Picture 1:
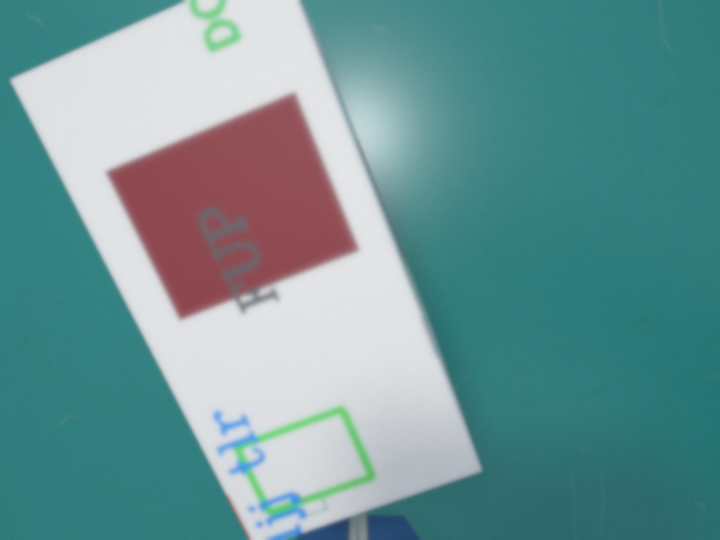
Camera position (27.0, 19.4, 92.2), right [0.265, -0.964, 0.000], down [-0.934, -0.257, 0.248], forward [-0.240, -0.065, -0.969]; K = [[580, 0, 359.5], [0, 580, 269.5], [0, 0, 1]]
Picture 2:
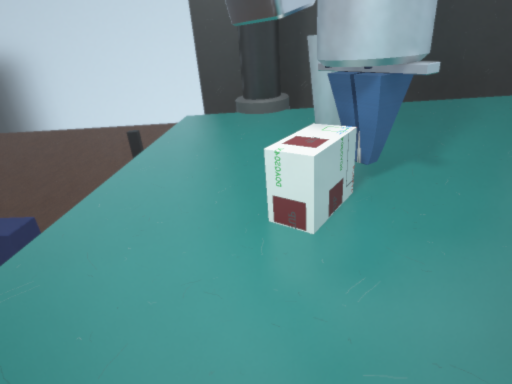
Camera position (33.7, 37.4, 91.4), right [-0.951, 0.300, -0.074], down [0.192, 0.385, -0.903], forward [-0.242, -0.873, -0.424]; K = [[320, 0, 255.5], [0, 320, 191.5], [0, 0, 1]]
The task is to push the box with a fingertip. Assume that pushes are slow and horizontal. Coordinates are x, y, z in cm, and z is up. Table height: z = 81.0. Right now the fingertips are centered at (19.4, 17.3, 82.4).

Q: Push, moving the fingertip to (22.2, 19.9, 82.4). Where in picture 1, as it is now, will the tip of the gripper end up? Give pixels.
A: (260, 377)

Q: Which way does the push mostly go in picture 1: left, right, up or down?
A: up

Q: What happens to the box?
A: It slides, and turns clockwise by about 20° (seen from above).
